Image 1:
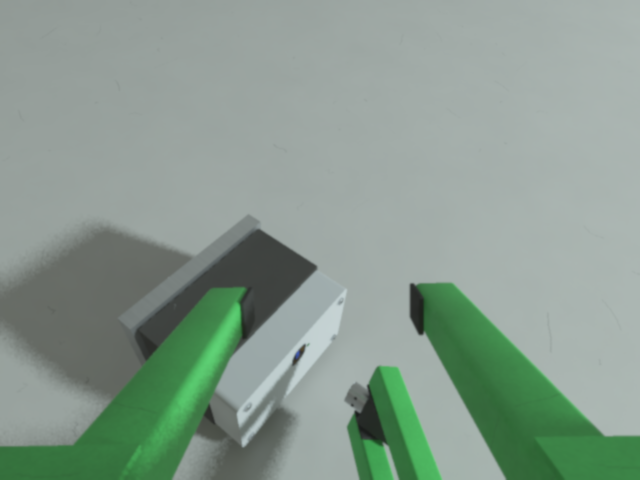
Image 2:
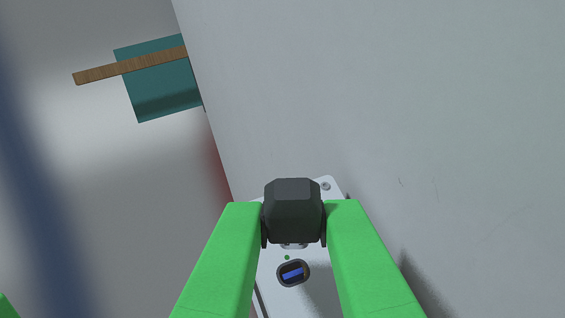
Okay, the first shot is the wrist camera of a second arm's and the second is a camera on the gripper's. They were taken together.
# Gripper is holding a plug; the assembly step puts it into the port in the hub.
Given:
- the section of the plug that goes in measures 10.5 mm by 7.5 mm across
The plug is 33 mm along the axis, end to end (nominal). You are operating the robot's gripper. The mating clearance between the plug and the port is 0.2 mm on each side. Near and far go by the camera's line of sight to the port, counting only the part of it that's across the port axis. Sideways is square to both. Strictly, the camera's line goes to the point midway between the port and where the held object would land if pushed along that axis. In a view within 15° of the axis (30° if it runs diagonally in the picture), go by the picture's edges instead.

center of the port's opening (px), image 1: (298, 354)
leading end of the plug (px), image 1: (349, 391)
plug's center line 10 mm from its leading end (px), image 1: (368, 404)
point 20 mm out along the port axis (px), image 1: (333, 380)
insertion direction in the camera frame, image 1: [-0.80, -0.49, 0.34]
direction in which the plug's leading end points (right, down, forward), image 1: [-0.80, -0.48, 0.36]
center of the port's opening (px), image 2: (293, 272)
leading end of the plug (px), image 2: (293, 239)
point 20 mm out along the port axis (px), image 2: (293, 252)
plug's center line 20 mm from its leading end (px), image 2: (292, 211)
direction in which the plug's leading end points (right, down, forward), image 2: [0.04, 0.58, 0.81]
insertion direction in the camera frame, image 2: [0.02, 0.59, 0.81]
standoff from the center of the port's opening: 28.3 mm
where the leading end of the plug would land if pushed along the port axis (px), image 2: (293, 270)
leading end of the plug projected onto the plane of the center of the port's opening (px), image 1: (300, 354)
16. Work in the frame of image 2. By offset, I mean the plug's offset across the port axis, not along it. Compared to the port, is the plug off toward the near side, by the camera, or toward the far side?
Toward the far side, 1.0 mm.
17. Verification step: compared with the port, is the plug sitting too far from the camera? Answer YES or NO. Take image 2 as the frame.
YES
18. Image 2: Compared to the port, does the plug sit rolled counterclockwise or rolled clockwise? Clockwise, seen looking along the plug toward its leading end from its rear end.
clockwise
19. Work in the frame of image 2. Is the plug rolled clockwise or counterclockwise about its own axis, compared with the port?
clockwise
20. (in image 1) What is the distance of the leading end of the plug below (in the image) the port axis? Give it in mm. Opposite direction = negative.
-0.5
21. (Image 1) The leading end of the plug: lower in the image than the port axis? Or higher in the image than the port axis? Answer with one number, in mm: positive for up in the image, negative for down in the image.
0.5
